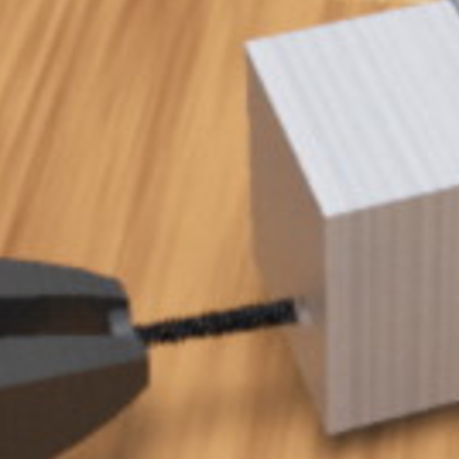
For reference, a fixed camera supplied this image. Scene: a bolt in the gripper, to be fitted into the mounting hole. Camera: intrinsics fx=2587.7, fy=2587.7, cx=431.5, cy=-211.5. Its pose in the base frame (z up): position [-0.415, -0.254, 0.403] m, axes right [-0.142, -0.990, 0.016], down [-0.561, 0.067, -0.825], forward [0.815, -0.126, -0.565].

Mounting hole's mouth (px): [304, 311]
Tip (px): [295, 310]
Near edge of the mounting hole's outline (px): [308, 310]
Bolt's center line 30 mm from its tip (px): [144, 335]
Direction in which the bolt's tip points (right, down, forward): [0.97, -0.13, 0.19]
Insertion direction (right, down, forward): [0.94, -0.18, 0.29]
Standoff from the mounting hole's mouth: 1.7 mm
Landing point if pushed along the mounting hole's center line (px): [303, 308]
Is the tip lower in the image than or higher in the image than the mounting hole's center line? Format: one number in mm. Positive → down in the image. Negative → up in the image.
-0.5
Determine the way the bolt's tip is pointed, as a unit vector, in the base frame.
[0.09, -1.00, 0.02]
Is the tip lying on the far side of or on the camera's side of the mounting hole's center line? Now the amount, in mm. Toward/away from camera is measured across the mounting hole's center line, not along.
Can't tell exactly from this view: probably between 8.0 mm to the camera's side and 6.0 mm to the far side. A closer look or another angle would help.
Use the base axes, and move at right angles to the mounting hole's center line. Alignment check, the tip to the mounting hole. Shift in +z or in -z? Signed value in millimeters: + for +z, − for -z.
0.1
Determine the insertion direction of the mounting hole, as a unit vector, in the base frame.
[0.20, -0.98, 0.00]
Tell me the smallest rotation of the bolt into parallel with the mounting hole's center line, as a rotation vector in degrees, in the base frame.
[1, 0, 7]
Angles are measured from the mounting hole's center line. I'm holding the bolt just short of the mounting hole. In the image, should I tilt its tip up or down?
Up
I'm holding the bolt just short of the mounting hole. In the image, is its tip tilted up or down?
Down
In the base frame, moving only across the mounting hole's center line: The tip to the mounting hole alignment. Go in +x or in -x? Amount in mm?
-x, 0.8 mm
